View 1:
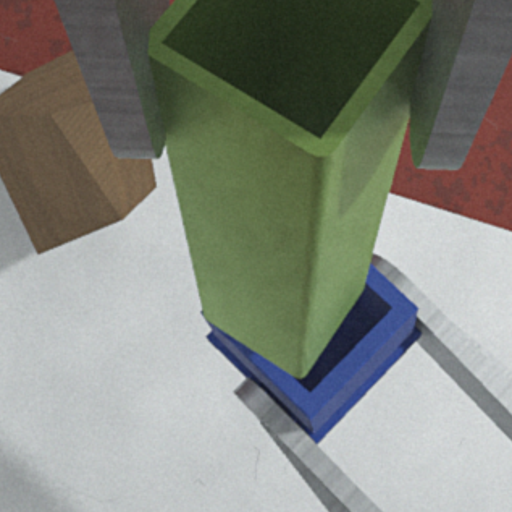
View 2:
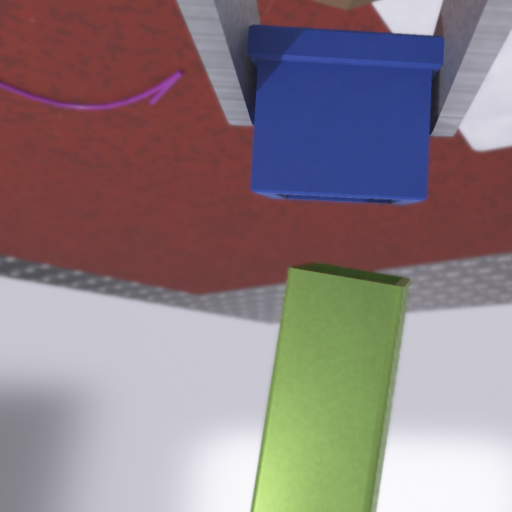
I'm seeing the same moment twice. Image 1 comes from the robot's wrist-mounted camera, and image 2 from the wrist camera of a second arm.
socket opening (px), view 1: [309, 309]
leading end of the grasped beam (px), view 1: [284, 299]
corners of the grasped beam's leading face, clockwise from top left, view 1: [267, 221], [367, 283], [301, 381], [199, 315]
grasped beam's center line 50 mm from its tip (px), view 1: [288, 166]
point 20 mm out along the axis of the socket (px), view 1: [304, 280]
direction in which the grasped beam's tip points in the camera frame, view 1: [-0.05, 0.35, 0.94]
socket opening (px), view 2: [338, 199]
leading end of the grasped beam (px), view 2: [354, 273]
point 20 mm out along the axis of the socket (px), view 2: [333, 310]
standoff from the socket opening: 13.4 mm
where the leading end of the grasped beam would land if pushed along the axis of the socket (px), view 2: [357, 200]
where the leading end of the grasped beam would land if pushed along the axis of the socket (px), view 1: [289, 317]
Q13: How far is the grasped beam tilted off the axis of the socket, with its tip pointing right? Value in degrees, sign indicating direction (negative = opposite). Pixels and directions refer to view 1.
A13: -4
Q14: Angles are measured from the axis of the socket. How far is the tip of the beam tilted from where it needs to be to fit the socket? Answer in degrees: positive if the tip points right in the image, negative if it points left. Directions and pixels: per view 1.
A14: -4°
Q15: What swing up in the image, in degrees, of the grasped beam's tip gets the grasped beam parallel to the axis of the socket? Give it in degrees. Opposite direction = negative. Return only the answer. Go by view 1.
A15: 4
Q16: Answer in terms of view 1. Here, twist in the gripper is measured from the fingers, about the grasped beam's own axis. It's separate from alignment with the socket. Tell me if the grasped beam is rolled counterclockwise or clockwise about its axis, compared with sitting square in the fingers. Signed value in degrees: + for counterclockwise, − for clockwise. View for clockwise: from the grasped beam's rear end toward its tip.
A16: -32
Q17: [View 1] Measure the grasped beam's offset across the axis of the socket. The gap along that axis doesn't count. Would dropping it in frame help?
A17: No
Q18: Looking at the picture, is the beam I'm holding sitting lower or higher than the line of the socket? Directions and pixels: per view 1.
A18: lower
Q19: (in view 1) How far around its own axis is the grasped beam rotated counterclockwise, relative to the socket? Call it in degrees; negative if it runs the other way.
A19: 11
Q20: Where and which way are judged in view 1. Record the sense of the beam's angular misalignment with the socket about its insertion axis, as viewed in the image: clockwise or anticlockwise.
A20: anticlockwise
